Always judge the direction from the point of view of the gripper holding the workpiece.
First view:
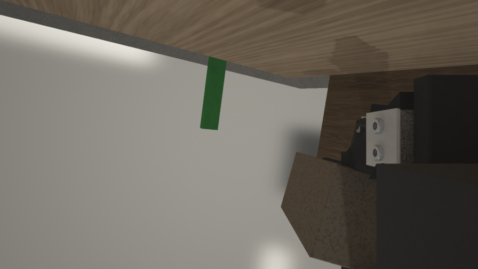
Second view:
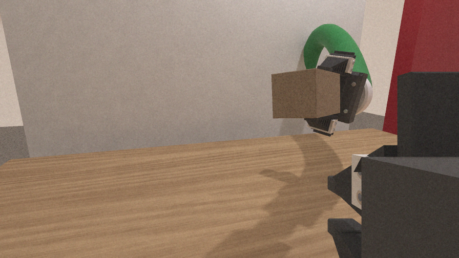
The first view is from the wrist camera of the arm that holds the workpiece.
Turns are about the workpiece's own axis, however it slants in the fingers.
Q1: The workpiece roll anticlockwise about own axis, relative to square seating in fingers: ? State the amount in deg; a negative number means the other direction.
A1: -16
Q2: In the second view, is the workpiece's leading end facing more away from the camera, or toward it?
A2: toward
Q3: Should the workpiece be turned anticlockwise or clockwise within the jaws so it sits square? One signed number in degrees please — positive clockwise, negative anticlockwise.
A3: -16
